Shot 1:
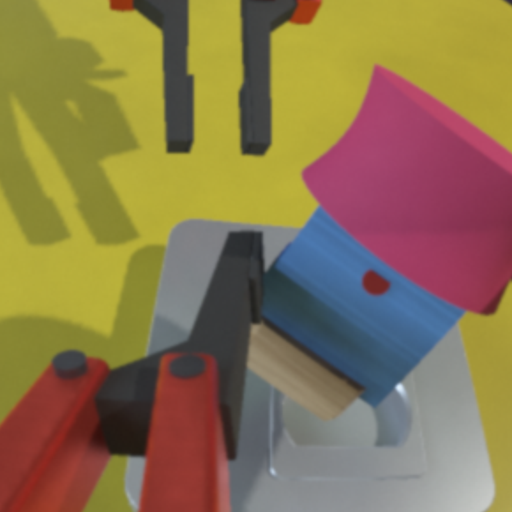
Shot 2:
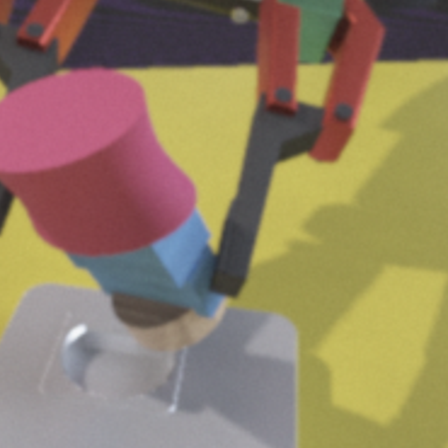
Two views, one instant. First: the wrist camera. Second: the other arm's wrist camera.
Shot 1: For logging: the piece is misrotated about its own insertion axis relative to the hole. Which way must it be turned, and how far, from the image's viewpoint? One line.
counterclockwise 25 degrees
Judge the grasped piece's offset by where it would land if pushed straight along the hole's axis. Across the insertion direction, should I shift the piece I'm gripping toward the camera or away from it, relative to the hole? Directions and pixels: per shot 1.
I should shift it away from the camera.
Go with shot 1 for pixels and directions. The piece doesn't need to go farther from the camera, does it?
Yes, it does.
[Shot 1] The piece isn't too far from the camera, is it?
No, it isn't.
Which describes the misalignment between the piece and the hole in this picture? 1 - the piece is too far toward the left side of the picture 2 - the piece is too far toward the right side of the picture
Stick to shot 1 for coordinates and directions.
1
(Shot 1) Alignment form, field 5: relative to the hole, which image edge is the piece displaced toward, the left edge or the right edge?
Left edge
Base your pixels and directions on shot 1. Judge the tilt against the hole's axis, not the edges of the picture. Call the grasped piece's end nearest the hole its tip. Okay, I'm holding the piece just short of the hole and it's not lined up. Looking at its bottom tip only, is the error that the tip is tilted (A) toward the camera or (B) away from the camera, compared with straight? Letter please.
A
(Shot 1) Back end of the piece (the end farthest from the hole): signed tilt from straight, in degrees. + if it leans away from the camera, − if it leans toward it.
22°
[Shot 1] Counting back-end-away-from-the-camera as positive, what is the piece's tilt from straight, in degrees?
22 degrees
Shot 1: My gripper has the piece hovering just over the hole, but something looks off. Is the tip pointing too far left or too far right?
Too far left.
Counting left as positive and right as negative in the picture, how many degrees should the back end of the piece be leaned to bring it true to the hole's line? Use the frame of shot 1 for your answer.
20°
